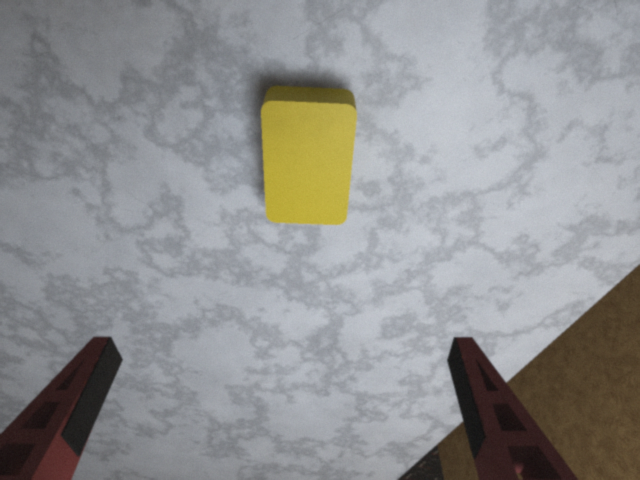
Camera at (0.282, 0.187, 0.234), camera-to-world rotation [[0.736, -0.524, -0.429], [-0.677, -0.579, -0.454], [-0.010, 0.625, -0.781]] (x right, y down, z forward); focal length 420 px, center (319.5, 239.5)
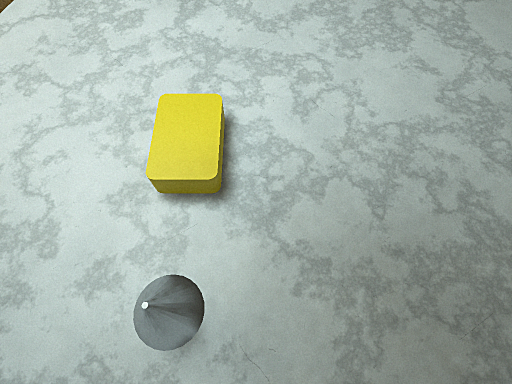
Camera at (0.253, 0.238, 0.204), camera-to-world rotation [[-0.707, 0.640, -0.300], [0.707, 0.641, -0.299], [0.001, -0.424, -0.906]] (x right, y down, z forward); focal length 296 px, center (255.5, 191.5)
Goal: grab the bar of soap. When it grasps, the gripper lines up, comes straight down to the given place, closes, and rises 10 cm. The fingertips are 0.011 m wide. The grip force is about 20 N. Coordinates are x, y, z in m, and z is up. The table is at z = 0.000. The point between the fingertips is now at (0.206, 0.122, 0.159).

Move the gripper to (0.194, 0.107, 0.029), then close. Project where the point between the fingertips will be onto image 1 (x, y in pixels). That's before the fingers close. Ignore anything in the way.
(306, 176)

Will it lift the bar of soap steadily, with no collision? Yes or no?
No

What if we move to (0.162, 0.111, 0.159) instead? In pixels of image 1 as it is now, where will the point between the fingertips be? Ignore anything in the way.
(217, 414)

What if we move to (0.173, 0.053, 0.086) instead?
(344, 319)

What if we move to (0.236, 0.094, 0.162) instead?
(428, 359)

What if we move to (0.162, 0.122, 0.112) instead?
(220, 298)

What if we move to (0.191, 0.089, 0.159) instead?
(322, 410)

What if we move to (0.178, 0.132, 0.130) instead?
(214, 300)

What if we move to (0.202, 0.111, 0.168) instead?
(298, 396)

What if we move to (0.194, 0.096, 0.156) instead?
(314, 391)
